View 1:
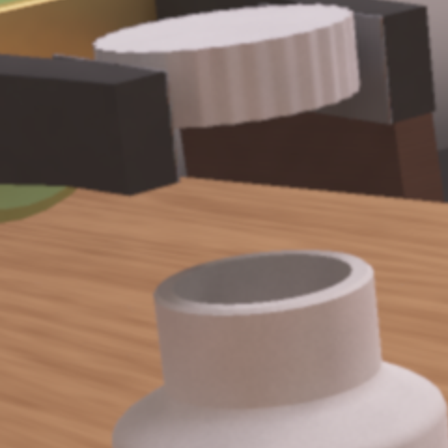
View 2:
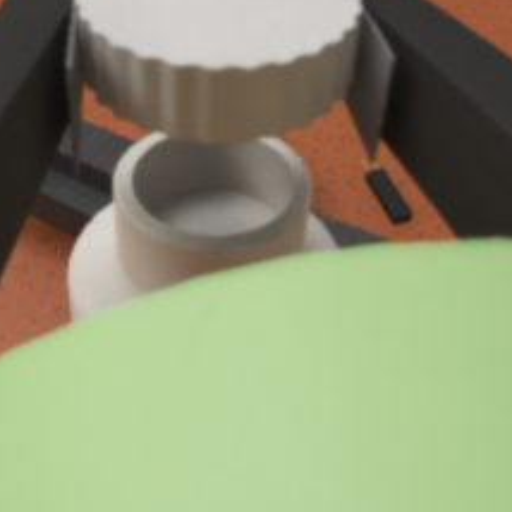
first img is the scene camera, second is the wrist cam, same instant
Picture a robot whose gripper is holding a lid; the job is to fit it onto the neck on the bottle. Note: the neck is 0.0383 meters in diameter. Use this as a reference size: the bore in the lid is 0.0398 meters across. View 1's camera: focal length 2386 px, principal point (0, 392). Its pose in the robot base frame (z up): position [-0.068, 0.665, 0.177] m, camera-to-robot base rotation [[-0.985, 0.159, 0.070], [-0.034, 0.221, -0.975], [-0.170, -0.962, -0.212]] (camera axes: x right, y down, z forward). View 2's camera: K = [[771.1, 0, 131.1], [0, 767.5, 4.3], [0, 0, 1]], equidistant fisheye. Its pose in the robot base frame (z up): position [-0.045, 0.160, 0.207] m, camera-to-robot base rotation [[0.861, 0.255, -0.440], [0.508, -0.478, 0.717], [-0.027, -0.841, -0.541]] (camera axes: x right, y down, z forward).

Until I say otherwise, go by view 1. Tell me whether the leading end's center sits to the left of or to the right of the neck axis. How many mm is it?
2 mm left
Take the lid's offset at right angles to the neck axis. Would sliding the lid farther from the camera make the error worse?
Yes
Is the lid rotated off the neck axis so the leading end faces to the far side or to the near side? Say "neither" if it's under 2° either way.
neither
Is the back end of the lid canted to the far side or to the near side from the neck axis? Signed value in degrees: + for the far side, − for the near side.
1
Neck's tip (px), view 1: (261, 278)
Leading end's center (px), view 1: (230, 101)
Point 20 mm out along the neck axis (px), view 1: (249, 166)
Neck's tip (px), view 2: (213, 178)
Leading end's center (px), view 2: (217, 58)
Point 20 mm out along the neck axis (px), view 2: (218, 92)
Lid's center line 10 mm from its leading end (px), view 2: (218, 5)
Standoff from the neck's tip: 31 mm
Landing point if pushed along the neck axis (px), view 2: (209, 197)
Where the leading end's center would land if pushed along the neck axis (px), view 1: (248, 272)
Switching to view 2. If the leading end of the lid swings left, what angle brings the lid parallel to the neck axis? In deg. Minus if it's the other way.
1
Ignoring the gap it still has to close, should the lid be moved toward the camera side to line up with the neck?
No
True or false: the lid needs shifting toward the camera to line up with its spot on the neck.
False
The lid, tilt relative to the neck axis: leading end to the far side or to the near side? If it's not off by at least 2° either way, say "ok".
ok
